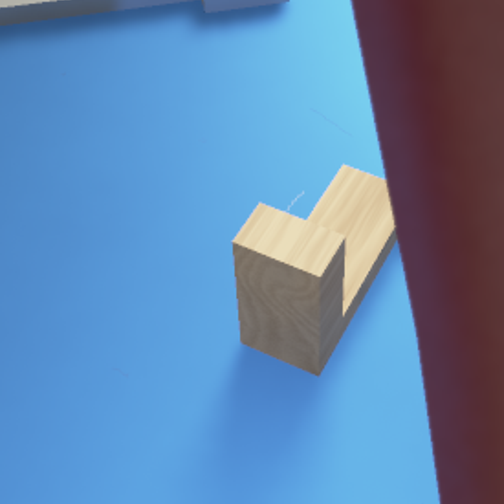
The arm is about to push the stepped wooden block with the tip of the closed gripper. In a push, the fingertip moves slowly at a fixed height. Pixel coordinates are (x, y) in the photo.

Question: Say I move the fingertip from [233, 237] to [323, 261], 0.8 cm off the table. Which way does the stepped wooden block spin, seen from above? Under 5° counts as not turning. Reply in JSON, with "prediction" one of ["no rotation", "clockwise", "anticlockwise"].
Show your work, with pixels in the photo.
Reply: In the photo, it goes mostly right.
The center of mass is at [314, 270]. Projected to the push's height, it's at [314, 291].
The push's line passes above the center of mass.
Pushing right, above the center of mass, turns it clockwise.
Answer: {"prediction": "clockwise"}
